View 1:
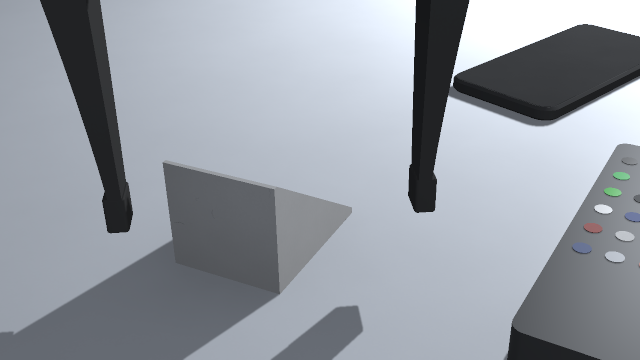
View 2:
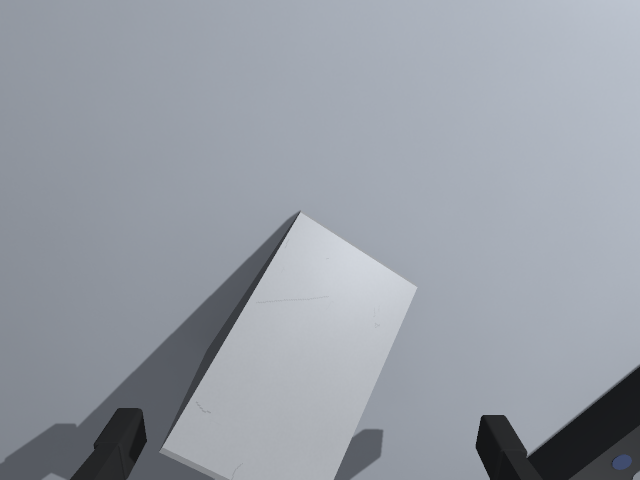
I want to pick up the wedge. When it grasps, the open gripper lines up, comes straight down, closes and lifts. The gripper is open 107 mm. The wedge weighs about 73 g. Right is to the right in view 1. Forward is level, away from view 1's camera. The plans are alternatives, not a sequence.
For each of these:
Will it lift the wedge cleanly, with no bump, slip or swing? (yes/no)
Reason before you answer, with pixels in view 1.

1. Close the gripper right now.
Open fingertips: (131, 222) and (411, 204)
Their height above the table: 27 mm
Way in: clear.
The fingers overlap it by 20 mm from their tips.
They only catch its edge, so the first finger pushes it aside.
Answer: no

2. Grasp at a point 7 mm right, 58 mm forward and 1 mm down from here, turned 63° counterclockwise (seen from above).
Open fingertips: (242, 205) and (336, 102)
Their height above the table: 25 mm
Way in: a finger hits the wedge at (216, 174).
Answer: no
